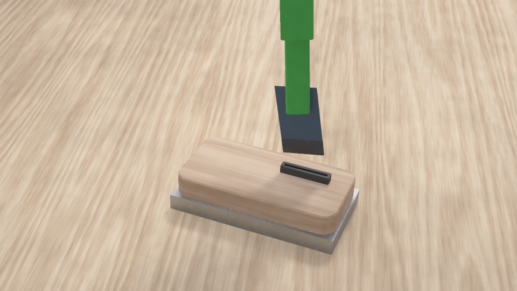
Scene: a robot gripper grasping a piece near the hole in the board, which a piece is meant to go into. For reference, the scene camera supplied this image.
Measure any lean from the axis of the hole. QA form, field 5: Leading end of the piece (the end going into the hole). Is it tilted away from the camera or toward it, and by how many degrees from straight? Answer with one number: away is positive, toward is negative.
-5.4°
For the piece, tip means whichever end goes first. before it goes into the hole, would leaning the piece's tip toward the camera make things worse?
yes
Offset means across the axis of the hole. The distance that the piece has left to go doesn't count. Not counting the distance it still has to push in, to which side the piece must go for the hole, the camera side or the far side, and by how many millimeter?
To the camera side, 3 mm.
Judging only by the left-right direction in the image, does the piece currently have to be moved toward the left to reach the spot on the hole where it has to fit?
No
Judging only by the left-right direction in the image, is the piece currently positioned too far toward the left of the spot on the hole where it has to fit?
Yes
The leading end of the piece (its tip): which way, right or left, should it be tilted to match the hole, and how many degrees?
Left, 10.6°
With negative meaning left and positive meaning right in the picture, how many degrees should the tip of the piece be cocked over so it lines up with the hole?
-10.6°
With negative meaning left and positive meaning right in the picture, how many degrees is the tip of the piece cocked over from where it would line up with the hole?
10.6°
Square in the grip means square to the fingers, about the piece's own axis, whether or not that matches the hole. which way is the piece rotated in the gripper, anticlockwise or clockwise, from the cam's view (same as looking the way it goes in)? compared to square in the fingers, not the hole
clockwise
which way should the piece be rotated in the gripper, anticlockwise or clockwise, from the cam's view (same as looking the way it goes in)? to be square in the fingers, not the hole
anticlockwise
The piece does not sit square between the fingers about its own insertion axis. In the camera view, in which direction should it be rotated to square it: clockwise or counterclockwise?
Counterclockwise
